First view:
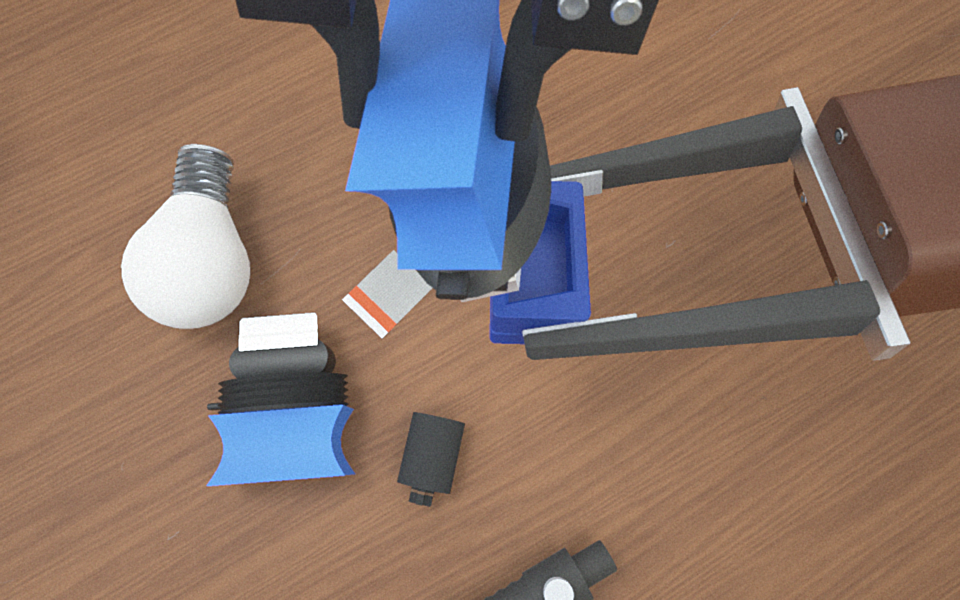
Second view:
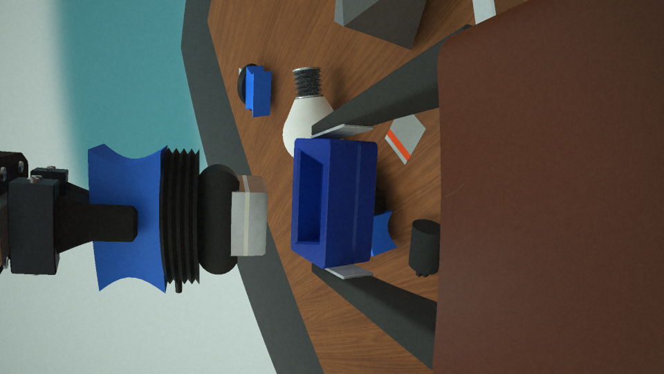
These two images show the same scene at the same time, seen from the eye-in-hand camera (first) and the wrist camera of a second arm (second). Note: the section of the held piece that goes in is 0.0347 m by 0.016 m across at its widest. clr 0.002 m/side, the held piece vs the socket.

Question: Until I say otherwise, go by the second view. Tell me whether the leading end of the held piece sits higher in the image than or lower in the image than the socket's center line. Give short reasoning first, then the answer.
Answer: Tip at (263, 219), socket at (307, 200)
Gap along the axis ≈ 13.2 mm
Pushed straight in, it lands at (291, 217)
Its miss has a component of 16.1 px toward the bottom of the picture
Scale that way ≈ 2.36 px/mm
Offset = 16.1 / 2.36 = 6.8 mm
So: lower

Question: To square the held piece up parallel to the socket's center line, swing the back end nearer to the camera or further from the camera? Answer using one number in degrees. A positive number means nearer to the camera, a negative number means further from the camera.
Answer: +12

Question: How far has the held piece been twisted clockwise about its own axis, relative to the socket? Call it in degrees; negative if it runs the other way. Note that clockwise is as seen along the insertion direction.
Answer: +5

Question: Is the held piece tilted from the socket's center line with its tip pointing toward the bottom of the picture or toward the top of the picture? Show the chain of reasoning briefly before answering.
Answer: Tip at (263, 219)
50 mm back along its center line: (147, 217)
If it were straight, that would be at (145, 225)
The difference has a component of 7.5 px toward the top of the picture
At about 2.51 px/mm, that's 7.5 / 2.51 = 3.0 mm
Its back end leans asin(3.0 / 50) = 3° that way, so its tip points toward the bottom of the picture
So: down

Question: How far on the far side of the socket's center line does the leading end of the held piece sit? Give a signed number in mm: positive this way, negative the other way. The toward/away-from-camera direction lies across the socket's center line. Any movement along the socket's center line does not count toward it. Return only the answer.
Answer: +16.1

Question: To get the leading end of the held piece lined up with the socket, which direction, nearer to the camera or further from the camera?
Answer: nearer
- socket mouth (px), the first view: (540, 245)
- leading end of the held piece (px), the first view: (496, 250)
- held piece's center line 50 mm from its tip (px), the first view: (456, 137)
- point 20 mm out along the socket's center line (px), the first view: (547, 210)
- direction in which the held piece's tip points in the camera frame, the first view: [0.21, 0.43, 0.88]
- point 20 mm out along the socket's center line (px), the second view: (261, 202)
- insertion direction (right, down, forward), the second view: [0.85, -0.02, 0.53]
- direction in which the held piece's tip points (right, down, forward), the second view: [0.94, 0.02, 0.34]
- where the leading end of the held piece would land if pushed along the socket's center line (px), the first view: (494, 271)
